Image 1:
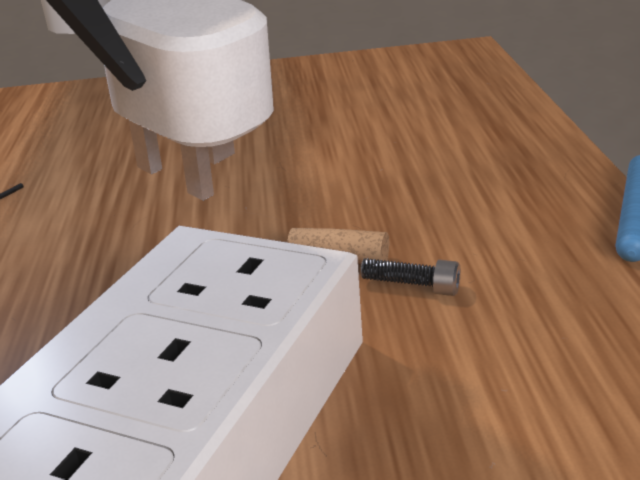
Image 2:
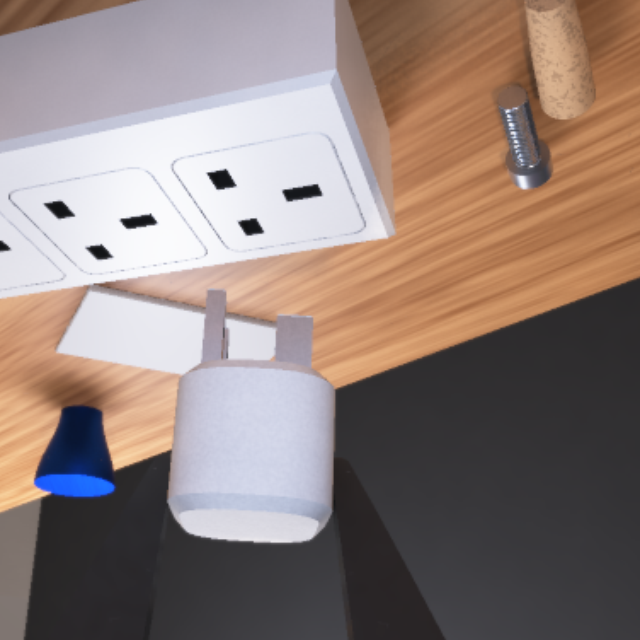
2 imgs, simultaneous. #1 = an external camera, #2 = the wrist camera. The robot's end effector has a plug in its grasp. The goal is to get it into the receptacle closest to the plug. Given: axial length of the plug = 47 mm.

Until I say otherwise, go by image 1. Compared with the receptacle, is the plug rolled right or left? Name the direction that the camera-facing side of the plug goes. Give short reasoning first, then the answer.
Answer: Across its leading end, its midline runs from (169, 184) to (230, 152)
Matched to the receptacle, that would run from (179, 188) to (220, 149)
So it's rolled about 19° left
Answer: left
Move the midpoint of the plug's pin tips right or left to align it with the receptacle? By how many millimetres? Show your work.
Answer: Leading end at (200, 168), receptacle at (238, 278)
Gap along the axis ≈ 36.1 mm
Pushed straight in, it lands at (217, 275)
Its miss has a component of 20.2 px left
Scale that way ≈ 3.31 px/mm
Offset = 20.2 / 3.31 = 6.1 mm
Answer: right, 6.1 mm
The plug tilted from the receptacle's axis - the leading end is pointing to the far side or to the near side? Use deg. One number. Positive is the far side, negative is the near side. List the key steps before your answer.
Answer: If it were straight, the plug would be seen about 66° from end-on
It's seen about 60° from end-on
Its back end leans 66 - 60 = 6° to the near side, so its leading end points to the far side
Answer: 6
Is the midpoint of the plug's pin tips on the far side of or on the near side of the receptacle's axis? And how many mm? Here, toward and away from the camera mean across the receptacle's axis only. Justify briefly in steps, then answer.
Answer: Image 1: leading end at (200, 168), receptacle at (238, 278)
Image 2: leading end at (261, 315), receptacle at (273, 198)
Let g be the gap along the axis, d the offset away from image 1's camera, and s the offset to the right in image 1
s ≈ -6.1 mm
In image 1 it looks 32.6 mm out along the axis: 0.85 g + 0.53 d + 0.01 s = 32.6
In image 2 it looks 26.0 mm out along the axis: 0.83 g - 0.44 d + 0.35 s = 26.0
Solving: g = 36.0 mm, d = 3.9 mm
Answer: far side, 3.9 mm
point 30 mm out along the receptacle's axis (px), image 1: (225, 190)
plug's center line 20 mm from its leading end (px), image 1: (191, 104)
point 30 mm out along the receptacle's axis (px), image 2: (272, 305)
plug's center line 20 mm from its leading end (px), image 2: (256, 401)
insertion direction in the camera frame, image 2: [0.02, -0.90, 0.45]
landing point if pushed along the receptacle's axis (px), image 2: (263, 182)
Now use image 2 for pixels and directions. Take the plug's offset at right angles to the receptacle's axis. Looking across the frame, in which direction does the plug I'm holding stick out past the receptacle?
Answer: To the left.
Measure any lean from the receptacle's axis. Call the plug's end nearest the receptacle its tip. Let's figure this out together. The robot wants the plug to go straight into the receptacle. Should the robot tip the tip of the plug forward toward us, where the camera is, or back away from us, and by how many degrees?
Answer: Back away from us, 5 degrees.
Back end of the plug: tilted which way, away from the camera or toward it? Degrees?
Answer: Away from the camera, 5°
